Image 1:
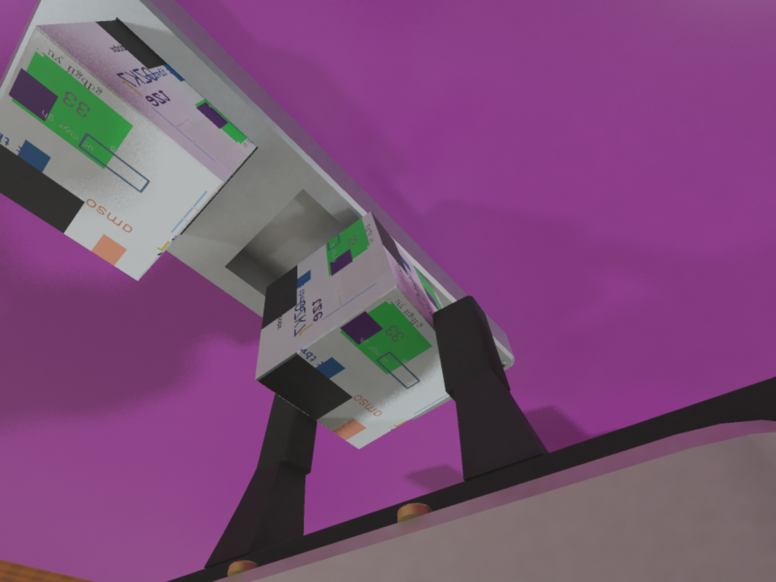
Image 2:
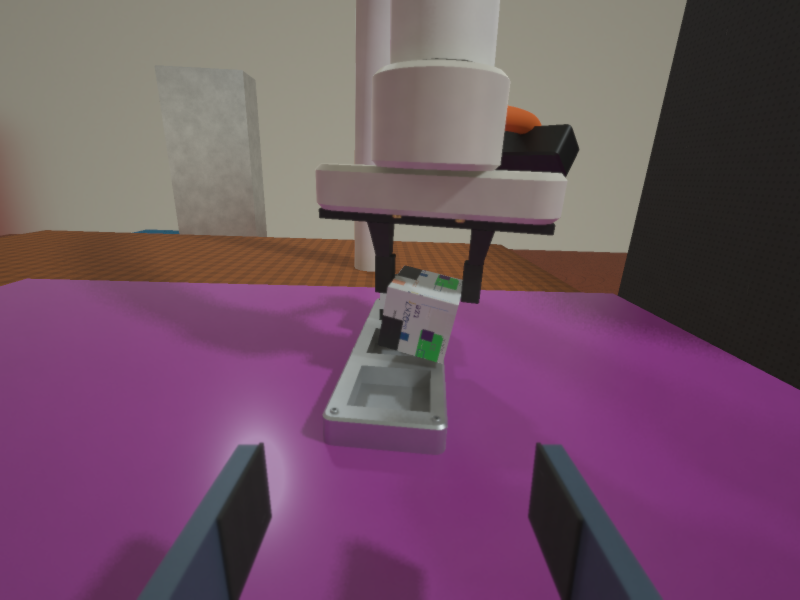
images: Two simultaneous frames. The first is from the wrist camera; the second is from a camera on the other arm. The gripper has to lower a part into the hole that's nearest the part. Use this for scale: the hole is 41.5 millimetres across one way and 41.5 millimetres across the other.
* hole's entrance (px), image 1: (309, 269)
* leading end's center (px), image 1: (356, 291)
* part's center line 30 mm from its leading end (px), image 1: (369, 353)
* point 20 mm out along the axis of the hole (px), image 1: (299, 305)
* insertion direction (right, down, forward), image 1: [0.00, -0.59, 0.81]
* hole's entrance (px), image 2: (401, 341)
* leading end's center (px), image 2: (416, 338)
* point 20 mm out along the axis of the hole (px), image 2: (402, 314)
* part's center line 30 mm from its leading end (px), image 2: (425, 297)
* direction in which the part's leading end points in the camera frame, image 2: [-0.18, 0.89, 0.42]
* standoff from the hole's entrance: 8.9 mm
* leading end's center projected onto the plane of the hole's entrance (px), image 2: (415, 351)
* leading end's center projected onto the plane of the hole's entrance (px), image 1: (358, 276)
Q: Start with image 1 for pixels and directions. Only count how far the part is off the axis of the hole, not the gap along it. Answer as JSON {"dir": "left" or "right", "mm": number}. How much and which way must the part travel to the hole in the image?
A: {"dir": "left", "mm": 16.8}
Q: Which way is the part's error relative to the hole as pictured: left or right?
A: Right
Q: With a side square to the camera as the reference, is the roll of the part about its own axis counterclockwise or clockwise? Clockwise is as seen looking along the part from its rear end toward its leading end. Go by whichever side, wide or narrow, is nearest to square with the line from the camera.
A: counterclockwise
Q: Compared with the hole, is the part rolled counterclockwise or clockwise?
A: clockwise
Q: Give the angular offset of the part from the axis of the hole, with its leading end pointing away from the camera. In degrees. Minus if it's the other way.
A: 4
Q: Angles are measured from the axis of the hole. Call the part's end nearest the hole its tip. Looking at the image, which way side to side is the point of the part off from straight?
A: Left
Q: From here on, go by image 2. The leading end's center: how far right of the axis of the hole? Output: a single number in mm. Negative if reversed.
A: 10.0
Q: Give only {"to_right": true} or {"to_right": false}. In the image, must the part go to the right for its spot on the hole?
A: {"to_right": false}
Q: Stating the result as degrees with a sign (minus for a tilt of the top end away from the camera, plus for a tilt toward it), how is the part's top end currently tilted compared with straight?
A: +7°
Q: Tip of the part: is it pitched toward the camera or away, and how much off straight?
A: Away, 7°
